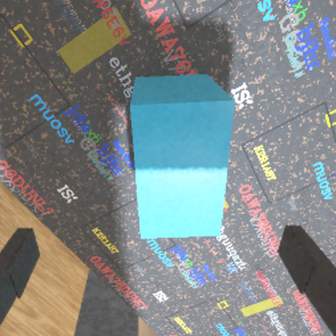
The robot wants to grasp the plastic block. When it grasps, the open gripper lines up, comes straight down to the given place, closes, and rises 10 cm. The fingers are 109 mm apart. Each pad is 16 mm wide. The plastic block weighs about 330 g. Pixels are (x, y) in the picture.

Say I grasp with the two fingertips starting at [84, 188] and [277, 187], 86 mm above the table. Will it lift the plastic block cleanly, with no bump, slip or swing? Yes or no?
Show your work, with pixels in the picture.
Way in: clear.
Between the pads: nothing. They close 9 mm short of it.
Answer: No
